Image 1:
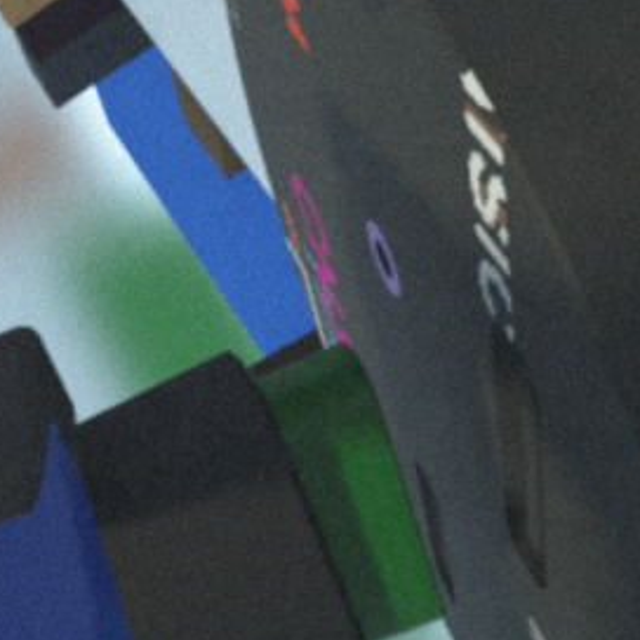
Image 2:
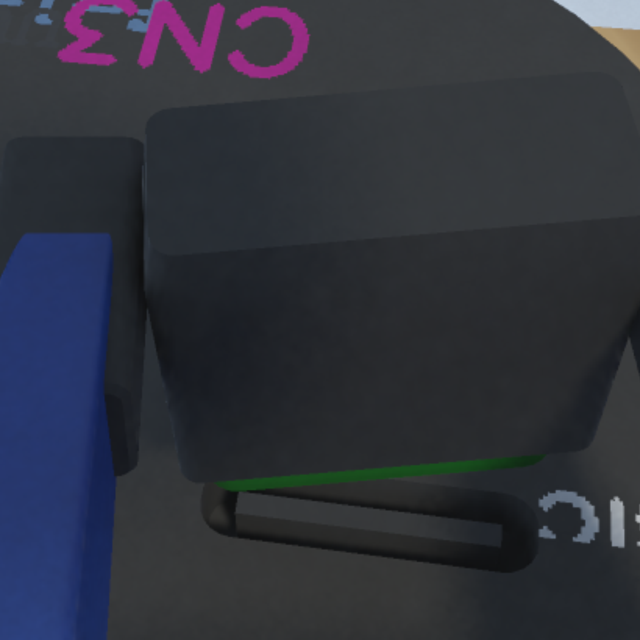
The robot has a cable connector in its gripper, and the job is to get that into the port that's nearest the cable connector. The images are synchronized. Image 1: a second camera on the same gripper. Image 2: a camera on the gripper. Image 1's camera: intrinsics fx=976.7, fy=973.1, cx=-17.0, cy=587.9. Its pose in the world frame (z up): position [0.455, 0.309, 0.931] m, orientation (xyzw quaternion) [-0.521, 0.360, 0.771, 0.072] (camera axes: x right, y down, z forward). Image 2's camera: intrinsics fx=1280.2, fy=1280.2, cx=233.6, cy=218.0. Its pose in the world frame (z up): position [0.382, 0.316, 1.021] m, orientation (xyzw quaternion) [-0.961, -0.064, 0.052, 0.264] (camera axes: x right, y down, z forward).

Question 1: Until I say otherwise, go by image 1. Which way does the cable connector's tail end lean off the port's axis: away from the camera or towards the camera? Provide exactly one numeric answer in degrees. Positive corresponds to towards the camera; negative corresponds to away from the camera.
1
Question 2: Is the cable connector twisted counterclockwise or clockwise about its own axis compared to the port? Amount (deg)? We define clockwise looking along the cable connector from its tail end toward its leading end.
Counterclockwise, 13°
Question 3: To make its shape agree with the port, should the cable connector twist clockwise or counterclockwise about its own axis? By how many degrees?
Clockwise, 13°
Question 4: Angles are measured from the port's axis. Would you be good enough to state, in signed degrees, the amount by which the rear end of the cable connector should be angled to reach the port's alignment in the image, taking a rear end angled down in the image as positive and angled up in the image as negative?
-2°
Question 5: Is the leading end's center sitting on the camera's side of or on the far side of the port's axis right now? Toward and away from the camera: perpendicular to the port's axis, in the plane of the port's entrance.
Far side
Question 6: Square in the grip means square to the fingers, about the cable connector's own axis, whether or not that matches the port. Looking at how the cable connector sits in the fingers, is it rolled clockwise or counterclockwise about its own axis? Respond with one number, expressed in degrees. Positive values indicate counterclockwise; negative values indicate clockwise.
4
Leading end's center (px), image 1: (398, 489)
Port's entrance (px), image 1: (520, 472)
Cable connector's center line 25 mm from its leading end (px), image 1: (129, 604)
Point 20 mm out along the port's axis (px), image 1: (280, 564)
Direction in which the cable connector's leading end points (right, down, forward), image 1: [0.87, -0.40, -0.28]
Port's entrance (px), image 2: (367, 514)
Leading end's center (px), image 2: (375, 442)
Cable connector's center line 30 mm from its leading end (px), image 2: (388, 239)
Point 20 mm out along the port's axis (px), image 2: (377, 401)
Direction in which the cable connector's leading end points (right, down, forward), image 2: [0.06, 0.61, 0.79]
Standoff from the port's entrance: 8.8 mm
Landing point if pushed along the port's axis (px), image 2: (371, 488)
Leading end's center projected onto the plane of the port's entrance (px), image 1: (505, 447)
